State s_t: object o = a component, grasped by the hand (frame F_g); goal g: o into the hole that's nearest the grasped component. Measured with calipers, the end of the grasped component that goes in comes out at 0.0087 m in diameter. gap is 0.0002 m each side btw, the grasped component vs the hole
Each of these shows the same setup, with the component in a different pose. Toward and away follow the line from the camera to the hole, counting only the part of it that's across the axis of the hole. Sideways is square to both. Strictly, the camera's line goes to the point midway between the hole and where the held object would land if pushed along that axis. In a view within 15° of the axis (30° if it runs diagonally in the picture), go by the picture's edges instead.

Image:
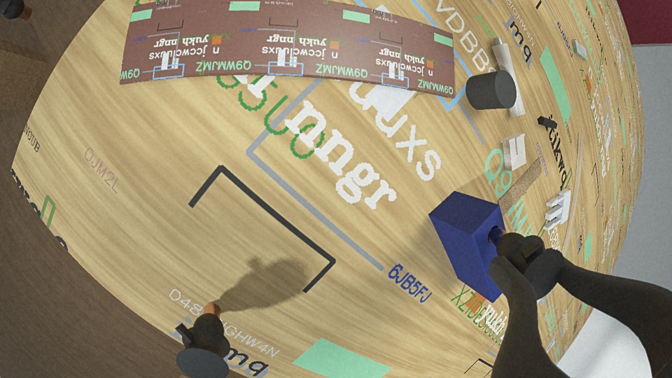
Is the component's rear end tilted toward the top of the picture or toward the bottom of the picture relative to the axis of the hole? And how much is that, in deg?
9.5 degrees down

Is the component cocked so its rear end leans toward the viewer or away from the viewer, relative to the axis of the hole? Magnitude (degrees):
18.5 degrees toward
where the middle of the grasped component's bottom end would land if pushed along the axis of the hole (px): (493, 234)
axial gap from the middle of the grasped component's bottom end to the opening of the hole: 0.16 cm

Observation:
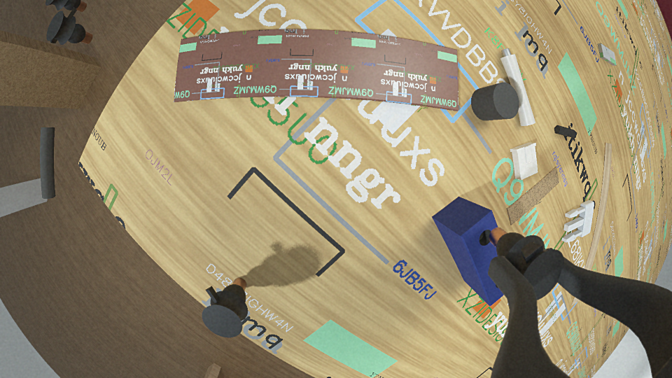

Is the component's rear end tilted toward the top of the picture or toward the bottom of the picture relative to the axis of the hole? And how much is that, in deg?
6.6 degrees down

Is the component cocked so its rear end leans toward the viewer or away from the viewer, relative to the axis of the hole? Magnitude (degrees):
6.7 degrees toward
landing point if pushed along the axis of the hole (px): (485, 229)
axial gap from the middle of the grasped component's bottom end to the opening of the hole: 0.91 cm

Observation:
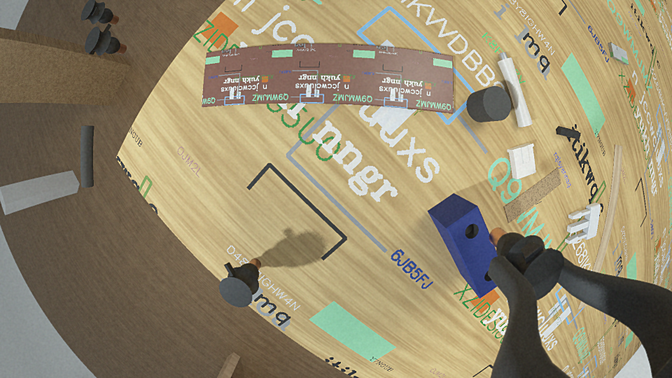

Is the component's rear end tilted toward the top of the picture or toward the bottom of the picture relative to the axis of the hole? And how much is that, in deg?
3.1 degrees down

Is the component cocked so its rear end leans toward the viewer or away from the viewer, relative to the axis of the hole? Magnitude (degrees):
0.7 degrees toward
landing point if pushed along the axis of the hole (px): (476, 221)
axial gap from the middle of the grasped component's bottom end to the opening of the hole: 2.14 cm

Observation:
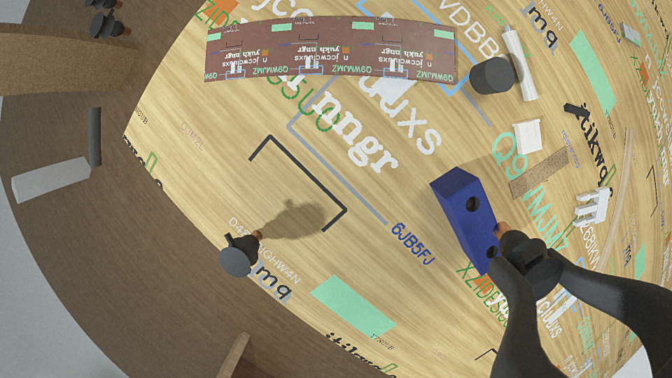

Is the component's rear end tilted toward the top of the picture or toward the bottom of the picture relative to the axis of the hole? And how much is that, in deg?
6.3 degrees down
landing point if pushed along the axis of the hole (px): (481, 213)
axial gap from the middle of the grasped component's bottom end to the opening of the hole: 2.20 cm

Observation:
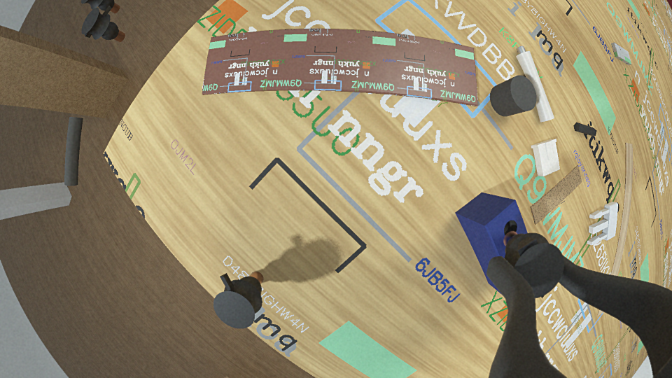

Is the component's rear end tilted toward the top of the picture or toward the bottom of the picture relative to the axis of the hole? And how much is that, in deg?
8.5 degrees down

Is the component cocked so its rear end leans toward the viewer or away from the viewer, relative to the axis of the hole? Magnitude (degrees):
19.0 degrees toward
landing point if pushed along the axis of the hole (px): (509, 238)
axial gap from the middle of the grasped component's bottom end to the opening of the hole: 0.19 cm

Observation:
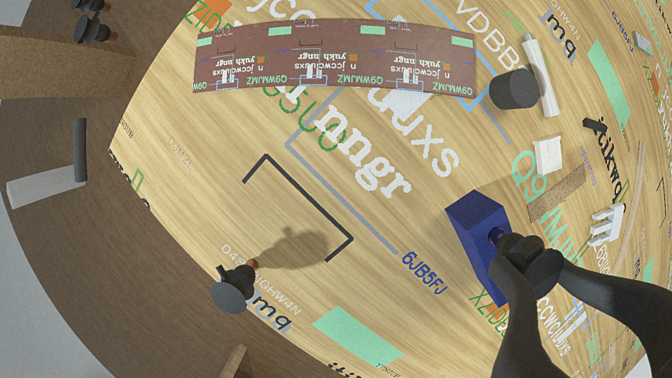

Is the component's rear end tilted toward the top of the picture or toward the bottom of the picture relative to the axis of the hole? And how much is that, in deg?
0.0 degrees

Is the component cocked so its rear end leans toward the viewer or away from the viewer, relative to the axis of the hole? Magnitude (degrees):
0.0 degrees
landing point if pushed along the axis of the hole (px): (495, 234)
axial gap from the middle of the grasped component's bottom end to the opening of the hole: 0.04 cm

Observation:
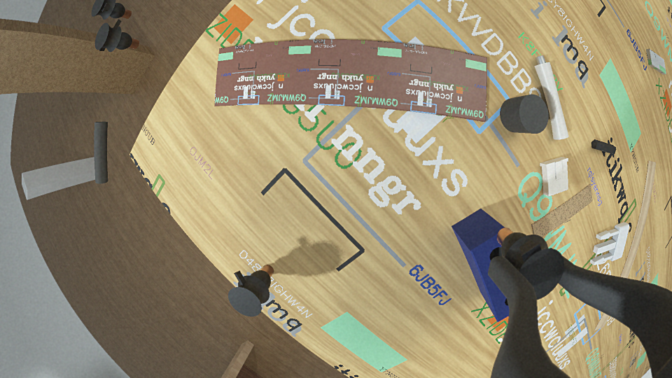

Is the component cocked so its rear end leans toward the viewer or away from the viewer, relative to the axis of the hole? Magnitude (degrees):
4.8 degrees toward
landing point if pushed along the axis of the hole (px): (501, 233)
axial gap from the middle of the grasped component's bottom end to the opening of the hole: 0.27 cm

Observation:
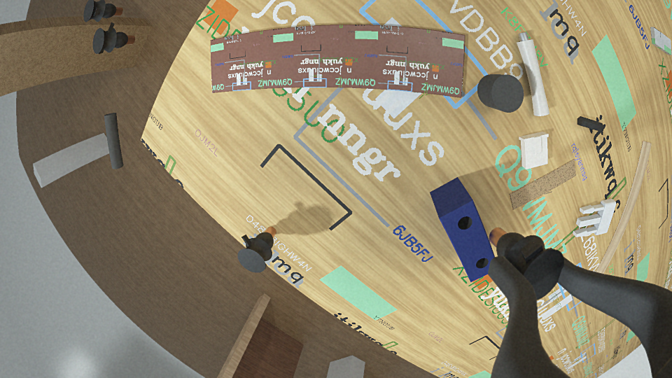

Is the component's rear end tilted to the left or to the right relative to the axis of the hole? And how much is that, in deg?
11.4 degrees right

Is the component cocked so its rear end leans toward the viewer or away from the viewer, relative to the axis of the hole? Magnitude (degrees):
5.4 degrees toward
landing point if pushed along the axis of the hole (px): (480, 210)
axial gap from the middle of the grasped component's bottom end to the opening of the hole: 2.51 cm
